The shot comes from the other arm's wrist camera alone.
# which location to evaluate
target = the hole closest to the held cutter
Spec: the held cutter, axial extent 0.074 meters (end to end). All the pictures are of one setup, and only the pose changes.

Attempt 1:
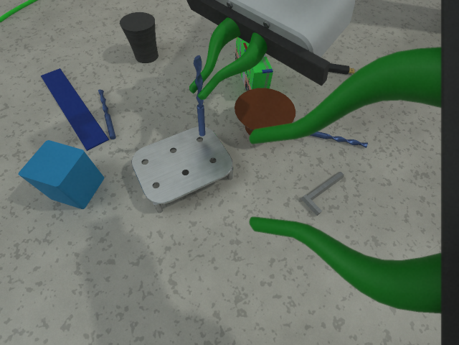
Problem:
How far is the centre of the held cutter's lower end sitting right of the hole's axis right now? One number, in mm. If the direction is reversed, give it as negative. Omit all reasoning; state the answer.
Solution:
+2.7

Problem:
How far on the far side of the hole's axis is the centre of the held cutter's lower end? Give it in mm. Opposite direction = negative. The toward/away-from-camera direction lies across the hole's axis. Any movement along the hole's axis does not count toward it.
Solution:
-1.5

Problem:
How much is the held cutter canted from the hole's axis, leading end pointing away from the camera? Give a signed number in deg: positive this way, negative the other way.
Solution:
-1

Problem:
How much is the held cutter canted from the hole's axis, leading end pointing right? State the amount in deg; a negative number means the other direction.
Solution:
-1

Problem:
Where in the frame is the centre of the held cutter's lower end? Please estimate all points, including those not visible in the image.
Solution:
[202, 134]

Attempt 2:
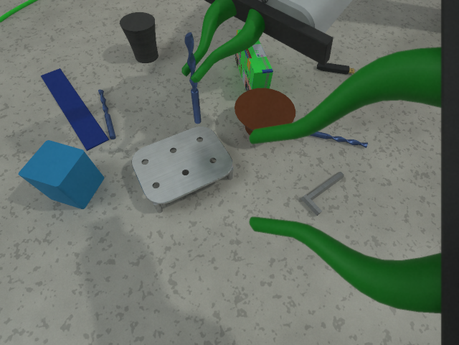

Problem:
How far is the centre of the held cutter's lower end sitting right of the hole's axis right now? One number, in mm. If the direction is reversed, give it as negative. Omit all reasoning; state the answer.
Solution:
0.0

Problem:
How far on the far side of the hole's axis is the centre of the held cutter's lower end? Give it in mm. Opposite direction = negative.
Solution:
0.0

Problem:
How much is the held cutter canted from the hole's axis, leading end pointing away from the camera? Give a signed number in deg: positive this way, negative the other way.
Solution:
0

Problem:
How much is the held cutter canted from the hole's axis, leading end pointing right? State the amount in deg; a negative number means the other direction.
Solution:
0

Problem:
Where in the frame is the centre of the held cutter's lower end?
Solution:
[197, 121]

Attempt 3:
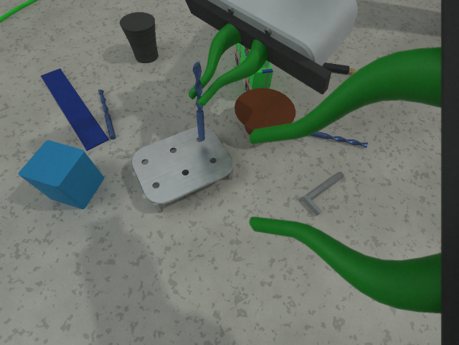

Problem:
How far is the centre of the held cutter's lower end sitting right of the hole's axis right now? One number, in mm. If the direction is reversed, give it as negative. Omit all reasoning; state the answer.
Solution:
+1.8

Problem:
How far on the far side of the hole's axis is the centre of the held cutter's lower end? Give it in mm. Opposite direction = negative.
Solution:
-6.4

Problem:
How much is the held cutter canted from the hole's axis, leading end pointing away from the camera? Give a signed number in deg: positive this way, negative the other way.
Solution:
0

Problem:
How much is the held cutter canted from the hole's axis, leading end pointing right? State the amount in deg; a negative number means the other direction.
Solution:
-1

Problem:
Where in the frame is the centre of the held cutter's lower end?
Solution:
[201, 139]

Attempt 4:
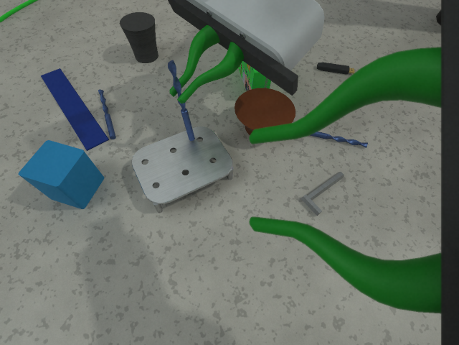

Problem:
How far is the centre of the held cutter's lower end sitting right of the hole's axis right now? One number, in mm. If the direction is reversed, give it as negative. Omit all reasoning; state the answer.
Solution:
-7.1

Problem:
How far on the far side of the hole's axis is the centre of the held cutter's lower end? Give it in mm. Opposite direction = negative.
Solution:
+1.2

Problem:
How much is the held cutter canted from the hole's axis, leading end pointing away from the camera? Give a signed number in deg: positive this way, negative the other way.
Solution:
-7

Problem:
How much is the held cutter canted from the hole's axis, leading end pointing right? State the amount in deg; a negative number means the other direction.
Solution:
+5

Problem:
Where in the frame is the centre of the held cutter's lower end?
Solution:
[192, 139]
